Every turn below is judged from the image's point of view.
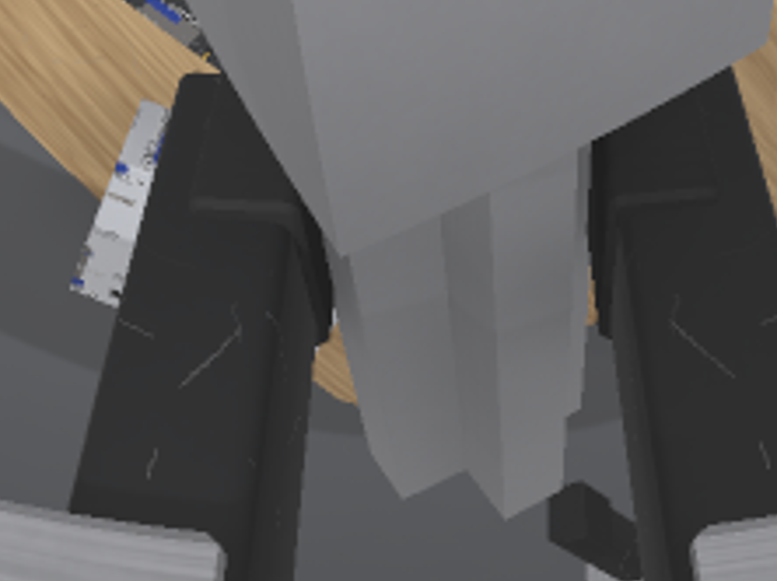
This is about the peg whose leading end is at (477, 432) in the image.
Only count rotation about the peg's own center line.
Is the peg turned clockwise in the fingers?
no
